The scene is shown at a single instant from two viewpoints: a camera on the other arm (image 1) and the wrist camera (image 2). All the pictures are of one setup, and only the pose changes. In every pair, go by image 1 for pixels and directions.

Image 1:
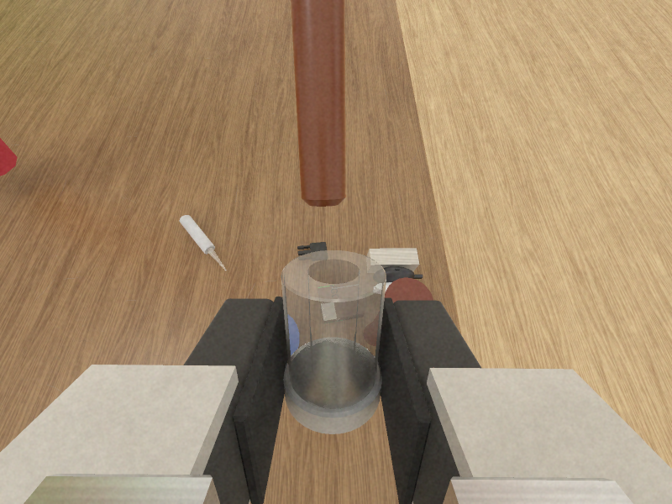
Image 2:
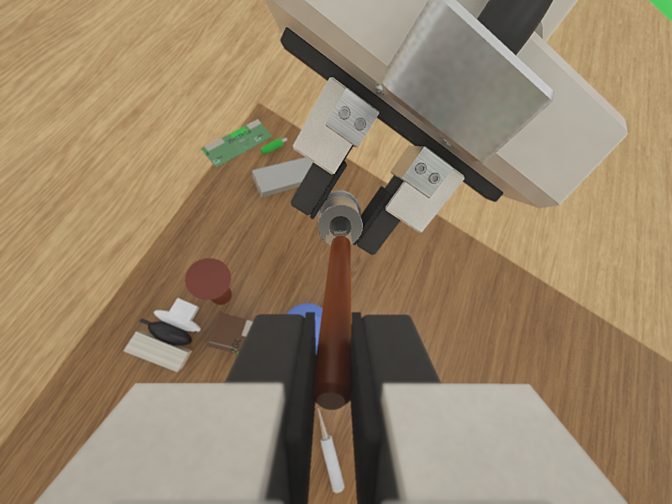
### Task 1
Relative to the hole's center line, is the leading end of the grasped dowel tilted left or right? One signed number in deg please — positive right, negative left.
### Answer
1
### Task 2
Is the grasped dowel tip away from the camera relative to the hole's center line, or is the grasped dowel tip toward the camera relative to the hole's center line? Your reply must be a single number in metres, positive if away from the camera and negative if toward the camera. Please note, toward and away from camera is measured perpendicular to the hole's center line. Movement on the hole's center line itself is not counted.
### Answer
0.0032
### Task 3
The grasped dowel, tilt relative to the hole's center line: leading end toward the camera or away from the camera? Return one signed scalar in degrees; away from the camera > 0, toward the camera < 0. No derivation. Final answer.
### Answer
-8
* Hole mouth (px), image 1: (333, 270)

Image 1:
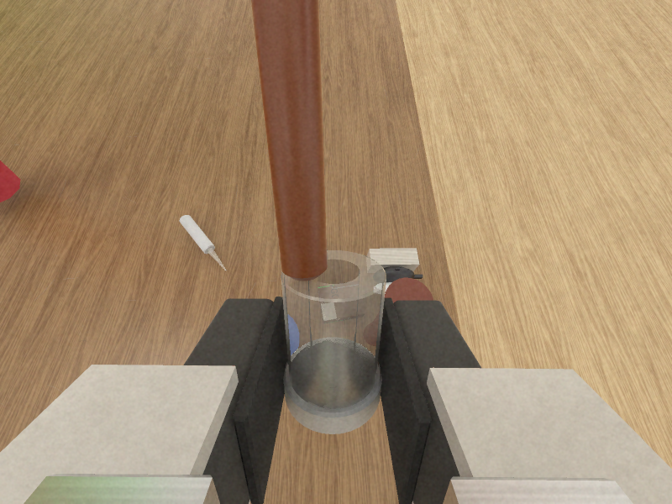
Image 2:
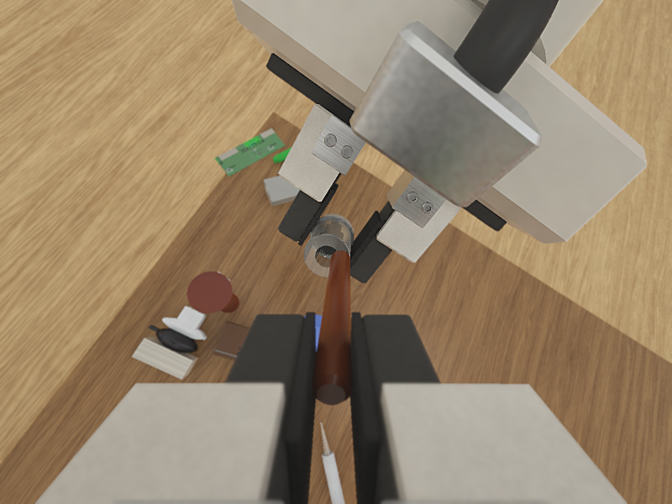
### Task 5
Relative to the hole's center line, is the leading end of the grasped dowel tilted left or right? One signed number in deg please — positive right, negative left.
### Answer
2
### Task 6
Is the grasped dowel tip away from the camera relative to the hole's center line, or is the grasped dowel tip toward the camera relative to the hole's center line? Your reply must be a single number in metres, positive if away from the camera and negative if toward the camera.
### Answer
-0.0030
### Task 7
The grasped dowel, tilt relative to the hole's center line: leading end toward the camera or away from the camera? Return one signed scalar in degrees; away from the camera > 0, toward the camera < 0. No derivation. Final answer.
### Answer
0
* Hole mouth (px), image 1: (333, 270)
